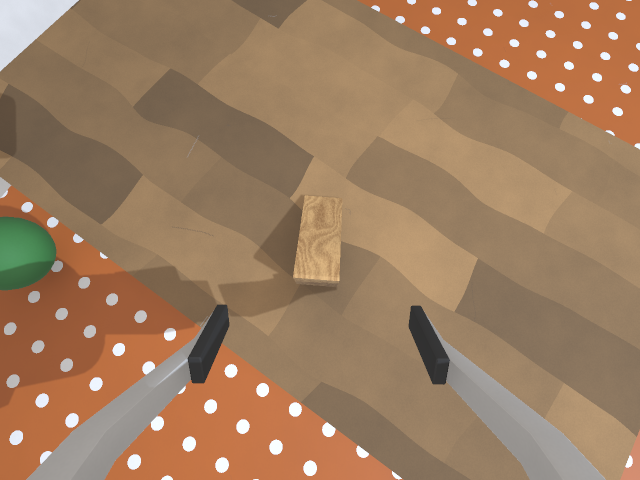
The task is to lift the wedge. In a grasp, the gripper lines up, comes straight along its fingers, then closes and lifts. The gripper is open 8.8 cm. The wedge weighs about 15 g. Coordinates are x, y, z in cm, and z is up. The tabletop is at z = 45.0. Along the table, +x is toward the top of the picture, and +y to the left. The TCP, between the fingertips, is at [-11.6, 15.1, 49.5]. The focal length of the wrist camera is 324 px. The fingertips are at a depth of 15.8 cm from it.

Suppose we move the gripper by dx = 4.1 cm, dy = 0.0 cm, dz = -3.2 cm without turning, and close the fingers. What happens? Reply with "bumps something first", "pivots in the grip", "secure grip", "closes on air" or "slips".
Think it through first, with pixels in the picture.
Open fingertips: [246, 248] and [390, 249]
Their height above the table: 1.3 cm
Way in: clear.
The fingers overlap it by 2.3 cm from their tips.
Width at the pads: 2.6 cm
Once gripped, the pads press on it head-on.
Weight: about 15 g
Center of mass: [319, 249]
The pads can hold that.
Answer: secure grip
